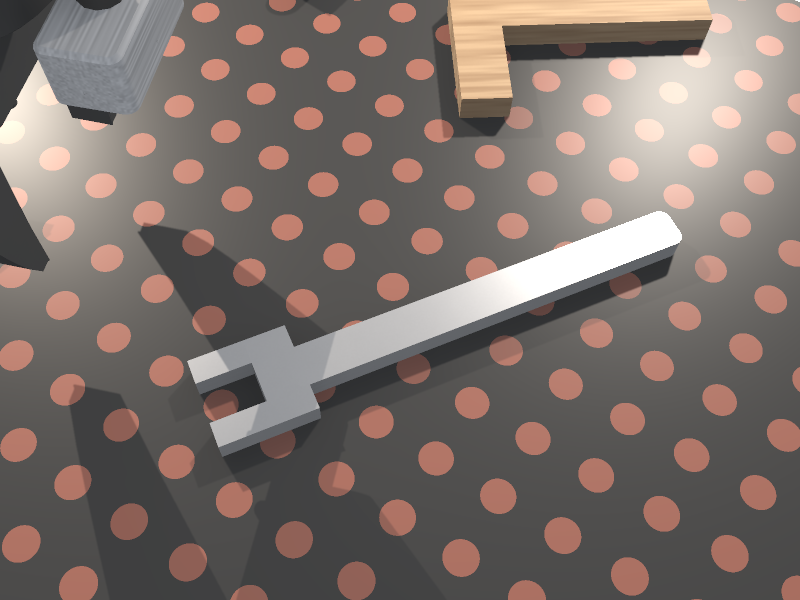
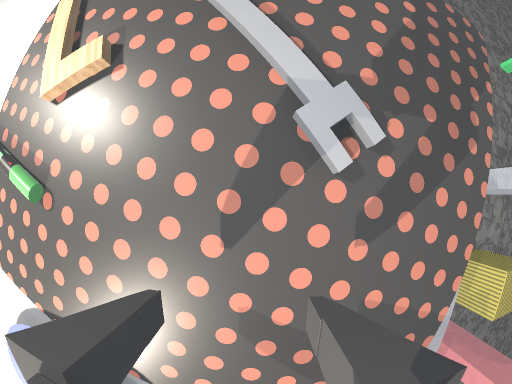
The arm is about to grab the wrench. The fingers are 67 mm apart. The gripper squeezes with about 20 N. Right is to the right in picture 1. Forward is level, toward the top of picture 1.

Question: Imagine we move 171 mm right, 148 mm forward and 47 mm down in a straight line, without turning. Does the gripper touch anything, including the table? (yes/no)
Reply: yes
